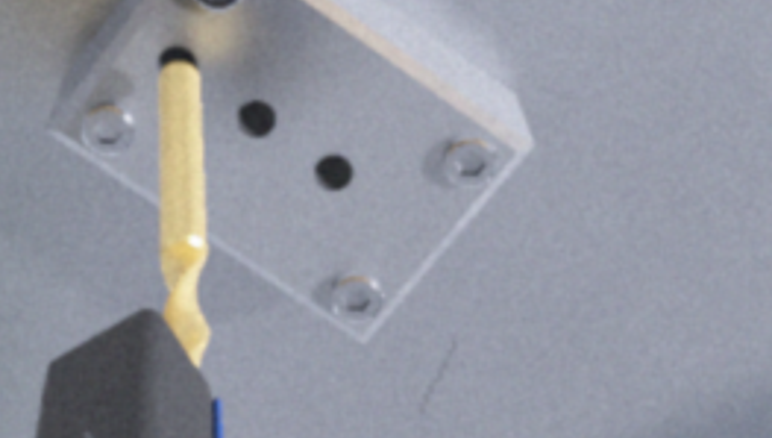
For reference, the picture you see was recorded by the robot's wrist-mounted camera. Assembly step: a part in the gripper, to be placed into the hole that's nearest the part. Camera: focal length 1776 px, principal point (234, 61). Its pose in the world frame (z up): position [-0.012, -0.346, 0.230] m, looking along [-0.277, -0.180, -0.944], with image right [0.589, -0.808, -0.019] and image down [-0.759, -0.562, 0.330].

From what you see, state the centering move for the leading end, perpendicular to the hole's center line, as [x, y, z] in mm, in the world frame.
[-0.5, 0.2, 0.0]
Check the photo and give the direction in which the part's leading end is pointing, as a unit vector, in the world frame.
[0.17, 0.20, -0.97]
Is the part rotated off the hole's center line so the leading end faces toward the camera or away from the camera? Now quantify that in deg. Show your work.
Leading end at (179, 77)
30 mm back along its center line: (183, 248)
If it were straight, that would be at (163, 181)
The difference has a component of 67.7 px away from the camera
At about 9.33 px/mm, that's 67.7 / 9.33 = 7.3 mm
Its tail end leans asin(7.3 / 30) = 14° that way, so its leading end points toward the camera
So: 14° toward
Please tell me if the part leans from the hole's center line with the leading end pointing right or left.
Left
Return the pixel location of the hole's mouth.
(177, 65)
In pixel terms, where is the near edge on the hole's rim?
(180, 45)
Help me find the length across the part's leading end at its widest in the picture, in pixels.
32
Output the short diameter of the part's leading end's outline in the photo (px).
26
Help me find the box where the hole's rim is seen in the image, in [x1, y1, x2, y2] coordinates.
[156, 45, 198, 84]
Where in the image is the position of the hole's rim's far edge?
(174, 84)
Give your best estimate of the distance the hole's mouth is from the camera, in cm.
20.6 cm
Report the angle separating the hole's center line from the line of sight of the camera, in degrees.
20
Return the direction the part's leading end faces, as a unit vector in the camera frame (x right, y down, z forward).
[-0.04, -0.56, 0.83]
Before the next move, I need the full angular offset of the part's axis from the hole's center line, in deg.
15
